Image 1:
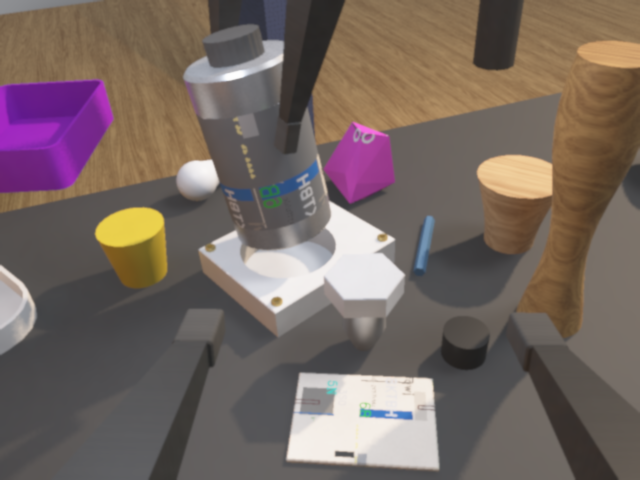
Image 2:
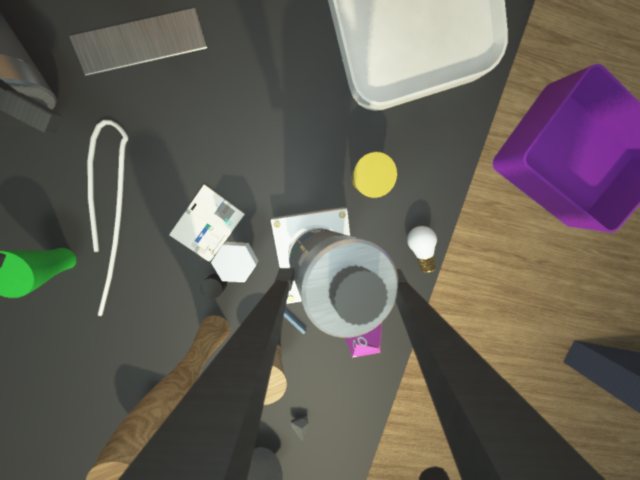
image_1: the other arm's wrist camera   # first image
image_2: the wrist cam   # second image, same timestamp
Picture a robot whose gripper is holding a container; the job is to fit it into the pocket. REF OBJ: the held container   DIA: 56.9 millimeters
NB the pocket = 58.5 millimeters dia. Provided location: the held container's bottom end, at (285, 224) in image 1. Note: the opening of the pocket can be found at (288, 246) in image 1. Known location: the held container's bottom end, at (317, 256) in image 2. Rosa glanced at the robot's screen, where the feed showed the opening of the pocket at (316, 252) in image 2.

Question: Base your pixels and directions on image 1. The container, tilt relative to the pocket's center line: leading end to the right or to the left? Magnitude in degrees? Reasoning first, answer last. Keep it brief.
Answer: Leading end at (285, 224)
50 mm back along its center line: (262, 147)
If it were straight, that would be at (277, 148)
The difference has a component of 14.3 px to the left
At about 1.86 px/mm, that's 14.3 / 1.86 = 7.7 mm
Its tail end leans asin(7.7 / 50) = 9° that way, so its leading end points to the right
Final answer: Right, 9°
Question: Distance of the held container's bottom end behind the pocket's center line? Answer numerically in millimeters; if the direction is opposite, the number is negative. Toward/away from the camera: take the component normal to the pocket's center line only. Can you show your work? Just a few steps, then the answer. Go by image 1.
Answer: Image 1: leading end at (285, 224), pocket at (288, 246)
Image 2: leading end at (317, 256), pocket at (316, 252)
Let g be the gap along the axis, d the offset away from image 1's camera, and s the offset to the right in image 1
s ≈ -0.5 mm
In image 1 it looks 13.1 mm out along the axis: 0.8 g + 0.61 d = 13.1
In image 2 it looks 0.1 mm across the axis (right is positive): 0.8 d - 0.6 s = 0.1
Solving: g = 16.6 mm, d = -0.2 mm
Final answer: -0.2
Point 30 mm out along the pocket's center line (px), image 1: (283, 205)
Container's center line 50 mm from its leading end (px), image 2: (330, 269)
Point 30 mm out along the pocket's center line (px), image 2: (318, 261)
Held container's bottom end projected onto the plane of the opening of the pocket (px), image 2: (316, 252)
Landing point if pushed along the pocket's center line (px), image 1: (287, 246)
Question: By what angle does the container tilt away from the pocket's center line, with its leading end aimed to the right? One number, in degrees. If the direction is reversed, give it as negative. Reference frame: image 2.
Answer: -9
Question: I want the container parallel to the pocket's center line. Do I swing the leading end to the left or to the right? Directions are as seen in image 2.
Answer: Right
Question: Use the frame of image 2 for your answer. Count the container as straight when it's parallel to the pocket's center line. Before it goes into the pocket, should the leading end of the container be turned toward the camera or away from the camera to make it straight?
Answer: toward
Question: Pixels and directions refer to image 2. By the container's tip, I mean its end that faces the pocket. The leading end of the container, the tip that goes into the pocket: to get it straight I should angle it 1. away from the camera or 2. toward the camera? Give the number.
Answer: 2
